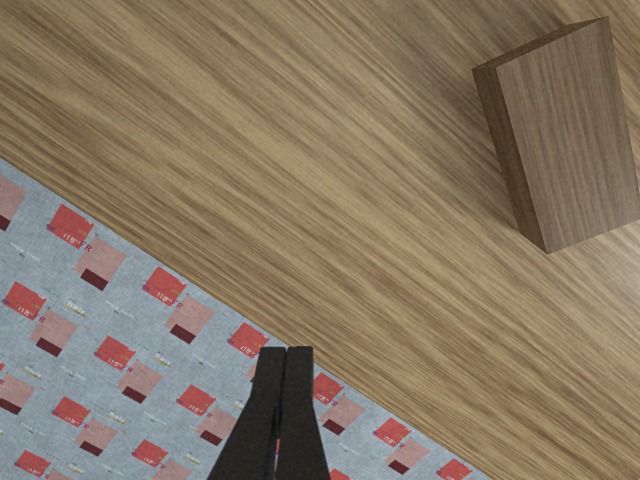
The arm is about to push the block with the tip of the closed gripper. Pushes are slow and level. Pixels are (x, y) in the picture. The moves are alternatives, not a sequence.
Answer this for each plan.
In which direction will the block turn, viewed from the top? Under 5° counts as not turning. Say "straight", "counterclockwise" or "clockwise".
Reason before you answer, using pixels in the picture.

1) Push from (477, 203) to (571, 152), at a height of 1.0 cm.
Center of mass: (556, 142)
Looking along the push, its line passes 1.0 cm right of the center of mass.
Pushing on the right turns it counterclockwise.
Answer: counterclockwise

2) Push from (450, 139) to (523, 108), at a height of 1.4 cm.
Center of mass: (556, 142)
Looking along the push, its line passes 2.1 cm left of the center of mass.
Pushing on the left turns it clockwise.
Answer: clockwise

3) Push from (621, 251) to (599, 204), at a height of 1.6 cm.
Center of mass: (556, 142)
Looking along the push, its line passes 0.4 cm right of the center of mass.
That leaves almost no lever to turn it.
Answer: straight
